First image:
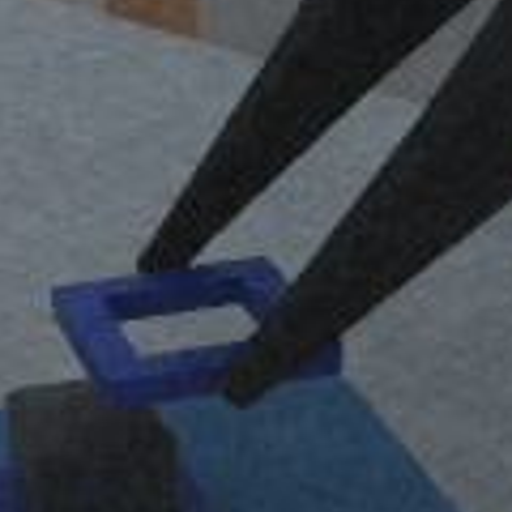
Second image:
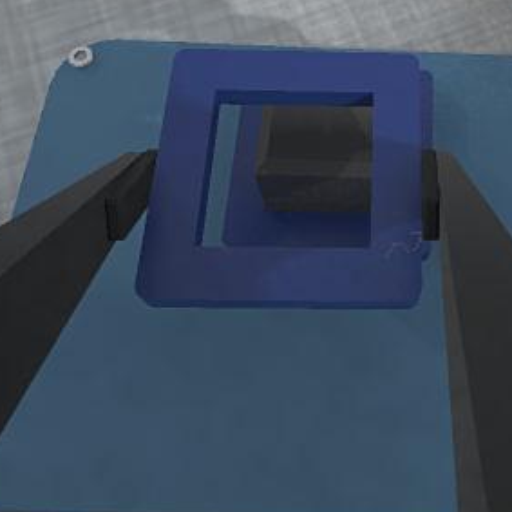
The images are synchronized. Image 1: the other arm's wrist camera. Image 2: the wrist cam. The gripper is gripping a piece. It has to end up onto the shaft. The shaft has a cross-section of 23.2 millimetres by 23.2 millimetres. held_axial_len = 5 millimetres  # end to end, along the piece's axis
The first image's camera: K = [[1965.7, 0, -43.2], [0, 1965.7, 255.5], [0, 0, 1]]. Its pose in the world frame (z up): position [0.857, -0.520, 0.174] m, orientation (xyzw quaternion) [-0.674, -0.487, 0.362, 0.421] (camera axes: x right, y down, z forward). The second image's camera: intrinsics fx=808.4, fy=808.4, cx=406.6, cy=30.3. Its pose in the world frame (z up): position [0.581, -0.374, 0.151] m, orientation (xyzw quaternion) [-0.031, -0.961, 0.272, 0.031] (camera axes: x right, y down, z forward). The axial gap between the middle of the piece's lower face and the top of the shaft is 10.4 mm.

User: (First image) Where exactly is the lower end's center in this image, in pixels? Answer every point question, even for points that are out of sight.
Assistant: (192, 342)
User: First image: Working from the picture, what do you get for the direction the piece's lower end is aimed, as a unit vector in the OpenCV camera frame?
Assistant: [0.08, 0.92, 0.38]
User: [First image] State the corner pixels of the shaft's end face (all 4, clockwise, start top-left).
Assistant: (17, 388), (130, 371), (159, 422), (41, 440)
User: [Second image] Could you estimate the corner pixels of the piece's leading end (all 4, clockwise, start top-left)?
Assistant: (181, 64), (417, 68), (420, 310), (141, 308)
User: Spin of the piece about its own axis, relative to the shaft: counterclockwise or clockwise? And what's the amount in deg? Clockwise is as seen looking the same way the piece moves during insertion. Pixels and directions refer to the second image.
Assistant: 1° counterclockwise
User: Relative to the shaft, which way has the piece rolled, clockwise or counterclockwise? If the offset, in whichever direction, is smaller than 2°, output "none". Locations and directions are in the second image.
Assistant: none
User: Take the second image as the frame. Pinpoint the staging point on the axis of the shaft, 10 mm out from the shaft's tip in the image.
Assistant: (327, 79)
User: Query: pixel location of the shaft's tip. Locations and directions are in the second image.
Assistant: (329, 107)
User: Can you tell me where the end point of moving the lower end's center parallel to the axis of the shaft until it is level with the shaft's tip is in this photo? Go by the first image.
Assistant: (194, 401)
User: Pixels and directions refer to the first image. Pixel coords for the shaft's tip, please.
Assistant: (87, 405)
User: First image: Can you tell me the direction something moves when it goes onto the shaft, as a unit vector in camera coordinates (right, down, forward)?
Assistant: [0.08, 0.92, 0.38]
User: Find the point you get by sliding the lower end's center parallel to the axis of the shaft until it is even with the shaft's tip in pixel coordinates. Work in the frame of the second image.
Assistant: (296, 202)
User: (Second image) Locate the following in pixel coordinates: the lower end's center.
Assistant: (291, 177)
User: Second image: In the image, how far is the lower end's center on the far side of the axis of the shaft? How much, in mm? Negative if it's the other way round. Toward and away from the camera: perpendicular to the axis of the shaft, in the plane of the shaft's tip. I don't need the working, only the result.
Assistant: -16
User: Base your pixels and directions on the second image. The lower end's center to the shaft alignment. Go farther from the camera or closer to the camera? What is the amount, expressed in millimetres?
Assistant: 16 mm farther
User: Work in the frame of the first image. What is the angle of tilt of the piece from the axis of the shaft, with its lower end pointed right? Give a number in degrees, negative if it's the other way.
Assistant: 0
